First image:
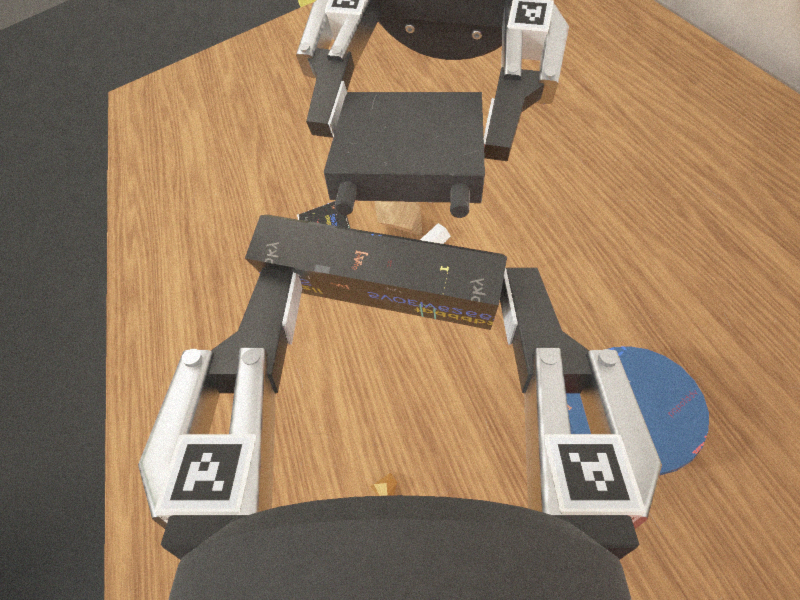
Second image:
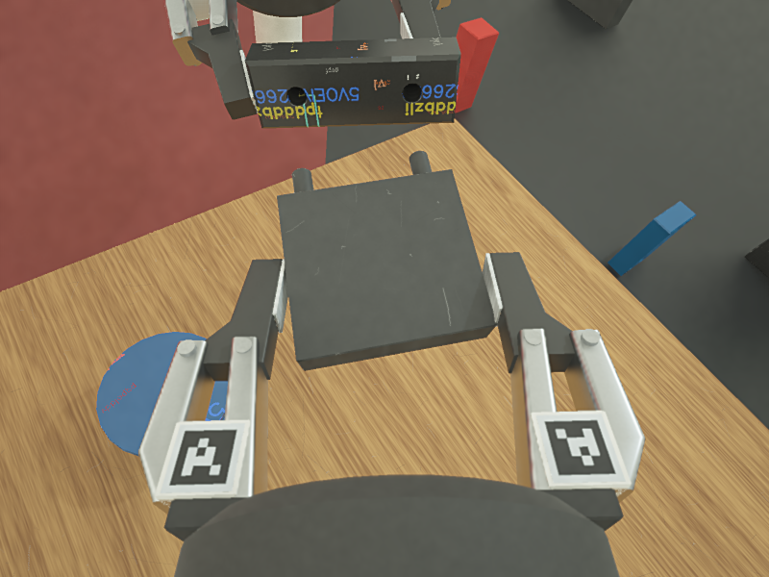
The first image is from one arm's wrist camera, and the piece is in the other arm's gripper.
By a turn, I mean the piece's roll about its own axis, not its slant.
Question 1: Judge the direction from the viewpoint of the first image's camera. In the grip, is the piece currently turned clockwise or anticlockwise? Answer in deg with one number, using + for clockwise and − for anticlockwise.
-2

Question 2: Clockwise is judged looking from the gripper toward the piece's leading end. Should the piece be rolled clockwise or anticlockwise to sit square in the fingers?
anticlockwise

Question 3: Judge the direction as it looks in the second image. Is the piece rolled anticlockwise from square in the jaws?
no

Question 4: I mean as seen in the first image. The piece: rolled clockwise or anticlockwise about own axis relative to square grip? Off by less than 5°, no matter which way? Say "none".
none
